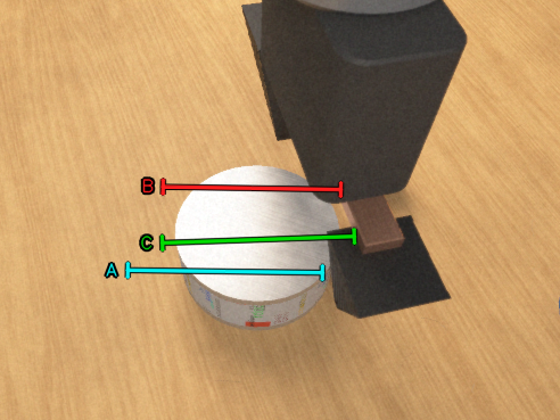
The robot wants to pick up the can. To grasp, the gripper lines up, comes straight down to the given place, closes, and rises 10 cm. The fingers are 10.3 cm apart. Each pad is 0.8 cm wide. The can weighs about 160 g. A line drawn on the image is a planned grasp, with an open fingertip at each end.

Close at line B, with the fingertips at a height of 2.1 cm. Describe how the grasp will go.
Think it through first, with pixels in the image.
Open fingertips: [163, 186] and [340, 189]
Way in: clear.
The fingers overlap it by 1.4 cm from their tips.
They meet a corner or a slope.
That's too steep for friction to hold.
Answer: It slips out as the fingers close.
